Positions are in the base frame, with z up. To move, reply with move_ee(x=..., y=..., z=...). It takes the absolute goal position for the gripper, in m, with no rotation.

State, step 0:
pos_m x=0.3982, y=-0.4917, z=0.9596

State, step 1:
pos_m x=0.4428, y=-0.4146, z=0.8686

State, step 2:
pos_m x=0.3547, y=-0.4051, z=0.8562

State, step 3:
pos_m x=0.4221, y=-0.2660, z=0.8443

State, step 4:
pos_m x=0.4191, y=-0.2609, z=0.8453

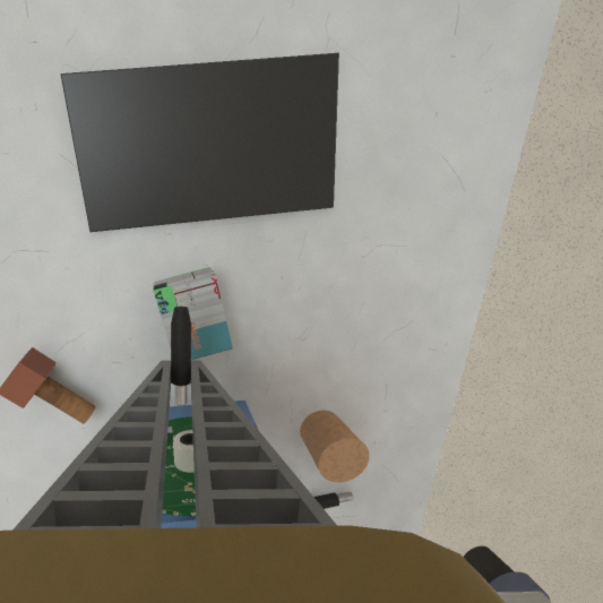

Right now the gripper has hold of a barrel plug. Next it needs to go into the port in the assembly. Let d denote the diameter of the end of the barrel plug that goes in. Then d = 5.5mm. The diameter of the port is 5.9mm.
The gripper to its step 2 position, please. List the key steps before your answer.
Now at x=0.4191, y=-0.2609, z=0.8453
Move by x=-0.0644, y=-0.1442, z=0.0109
x: 0.4191 - 0.0644 = 0.3547
y: -0.2609 - 0.1442 = -0.4051
z: 0.8453 + 0.0109 = 0.8562
=> move_ee(x=0.3547, y=-0.4051, z=0.8562)
